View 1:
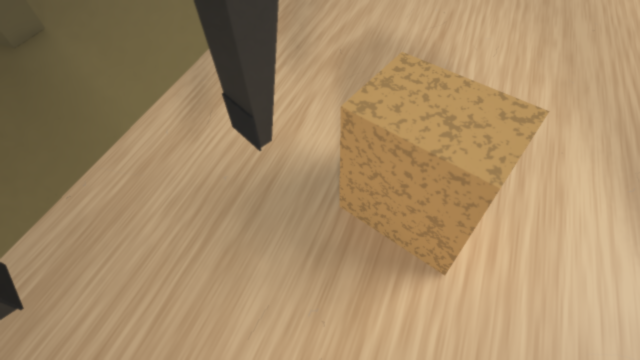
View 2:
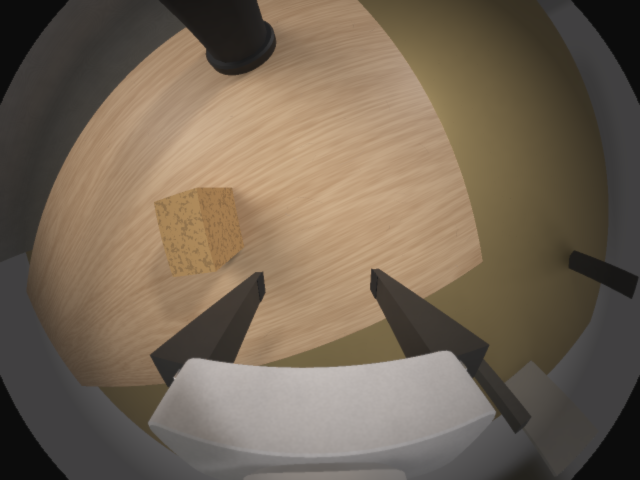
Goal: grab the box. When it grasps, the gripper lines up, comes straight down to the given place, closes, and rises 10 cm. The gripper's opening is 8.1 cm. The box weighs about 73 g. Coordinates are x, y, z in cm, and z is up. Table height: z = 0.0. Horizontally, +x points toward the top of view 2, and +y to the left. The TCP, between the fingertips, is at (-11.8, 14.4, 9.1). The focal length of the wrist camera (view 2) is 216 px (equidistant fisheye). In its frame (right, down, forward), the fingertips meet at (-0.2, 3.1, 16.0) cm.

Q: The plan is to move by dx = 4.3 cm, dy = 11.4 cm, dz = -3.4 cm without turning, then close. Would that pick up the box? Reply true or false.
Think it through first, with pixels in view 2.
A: Open fingertips: (165, 223) and (234, 219)
Their height above the table: 5.7 cm
Way in: clear.
The fingers overlap it by 2.4 cm from their tips.
Width at the pads: 5.1 cm
Once gripped, the pads press on it about 5° from head-on.
Weight: about 73 g
Center of mass: (203, 227), 0.8 cm horizontally from the middle of where it's gripped
The pads can hold that.
Answer: true

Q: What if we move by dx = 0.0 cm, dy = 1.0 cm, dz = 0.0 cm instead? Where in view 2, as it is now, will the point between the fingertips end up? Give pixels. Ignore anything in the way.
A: (304, 281)

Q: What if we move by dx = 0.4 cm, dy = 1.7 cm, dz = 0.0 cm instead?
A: (295, 275)

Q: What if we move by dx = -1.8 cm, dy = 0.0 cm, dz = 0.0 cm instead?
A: (317, 301)

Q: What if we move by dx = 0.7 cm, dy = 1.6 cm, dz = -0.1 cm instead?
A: (296, 272)
